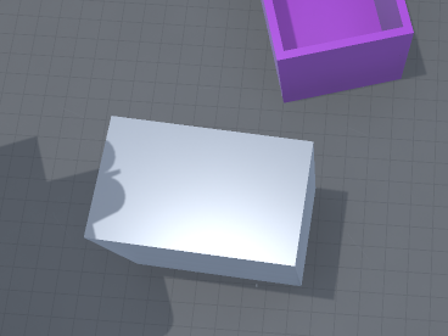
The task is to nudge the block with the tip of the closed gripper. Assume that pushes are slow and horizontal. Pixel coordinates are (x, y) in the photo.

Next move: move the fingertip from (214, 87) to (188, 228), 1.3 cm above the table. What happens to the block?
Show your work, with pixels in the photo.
In the photo, it goes mostly down.
The center of mass is at (215, 209). Projected to the push's height, it's at (223, 219).
The push's line passes left of the center of mass.
Pushing down, left of the center of mass, turns it counterclockwise.
Answer: It slides, and turns counterclockwise by about 60° (seen from above).
